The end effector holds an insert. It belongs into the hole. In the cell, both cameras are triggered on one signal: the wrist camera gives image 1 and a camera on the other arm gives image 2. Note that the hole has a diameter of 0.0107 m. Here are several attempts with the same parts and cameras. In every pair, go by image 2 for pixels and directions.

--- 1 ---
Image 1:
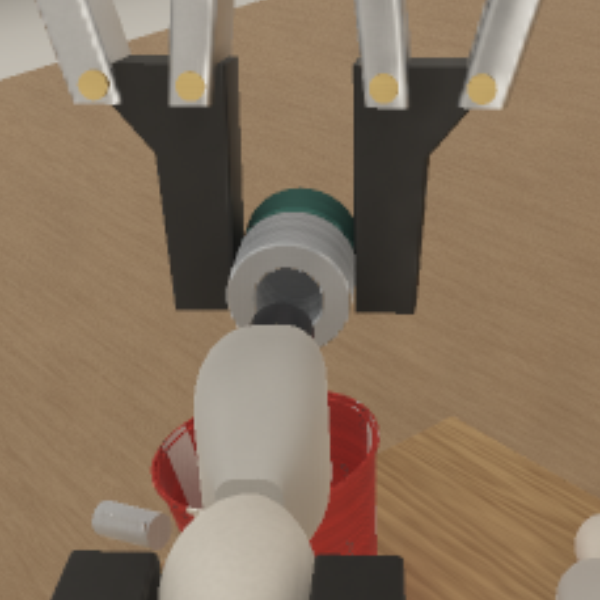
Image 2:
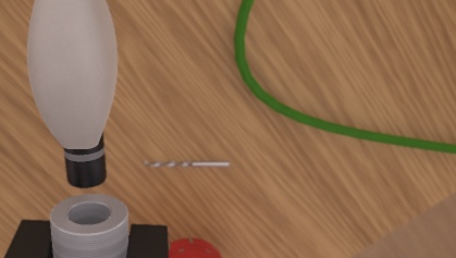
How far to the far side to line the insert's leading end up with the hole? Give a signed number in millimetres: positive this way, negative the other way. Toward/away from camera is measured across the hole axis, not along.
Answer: 0
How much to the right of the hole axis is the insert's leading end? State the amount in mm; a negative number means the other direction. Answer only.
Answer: 0
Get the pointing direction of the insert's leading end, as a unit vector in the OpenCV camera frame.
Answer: [0.03, 0.90, 0.44]

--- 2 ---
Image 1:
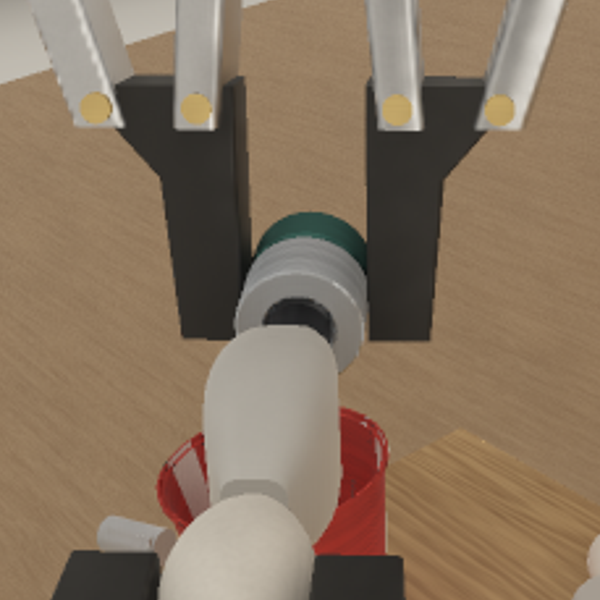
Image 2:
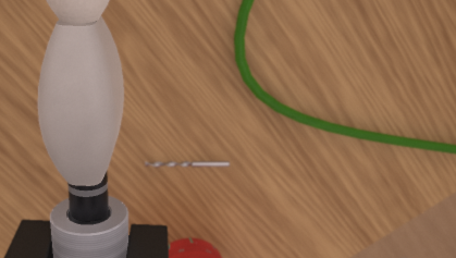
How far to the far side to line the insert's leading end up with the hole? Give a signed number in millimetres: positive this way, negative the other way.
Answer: 0
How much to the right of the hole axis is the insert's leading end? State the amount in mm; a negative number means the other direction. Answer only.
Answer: 0
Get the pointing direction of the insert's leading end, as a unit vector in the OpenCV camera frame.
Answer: [-0.01, 0.90, 0.44]

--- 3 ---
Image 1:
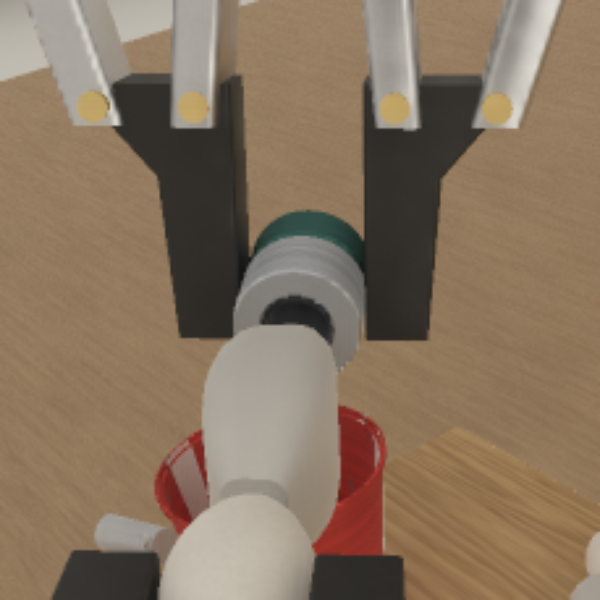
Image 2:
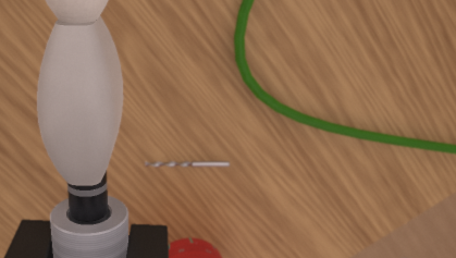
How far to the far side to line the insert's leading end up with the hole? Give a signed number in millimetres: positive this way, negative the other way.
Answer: 0
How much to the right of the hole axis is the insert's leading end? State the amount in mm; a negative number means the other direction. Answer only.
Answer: 0
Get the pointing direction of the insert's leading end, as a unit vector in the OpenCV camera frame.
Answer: [-0.01, 0.90, 0.44]

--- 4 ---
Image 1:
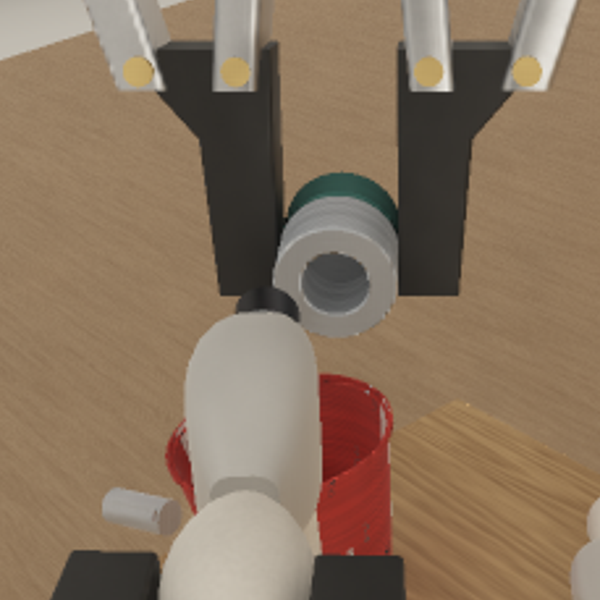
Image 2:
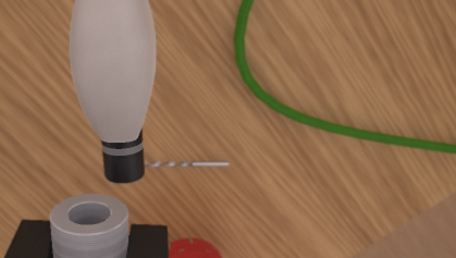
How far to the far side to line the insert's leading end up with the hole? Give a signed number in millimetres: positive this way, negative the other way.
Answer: +3
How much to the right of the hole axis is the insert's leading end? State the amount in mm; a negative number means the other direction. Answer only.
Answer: +9
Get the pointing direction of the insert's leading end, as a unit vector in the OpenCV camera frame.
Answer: [0.04, 0.91, 0.40]

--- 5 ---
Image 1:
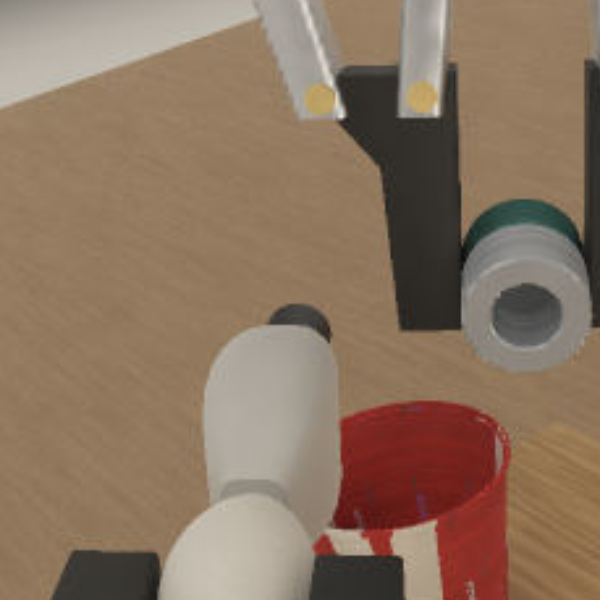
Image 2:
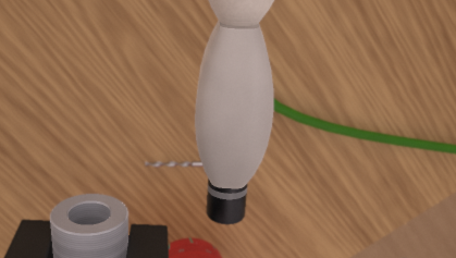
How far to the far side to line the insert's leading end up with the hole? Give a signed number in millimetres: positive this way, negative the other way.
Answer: +1
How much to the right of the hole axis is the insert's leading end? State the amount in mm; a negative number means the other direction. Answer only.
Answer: +34
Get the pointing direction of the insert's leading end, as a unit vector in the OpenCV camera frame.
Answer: [-0.01, 0.90, 0.44]
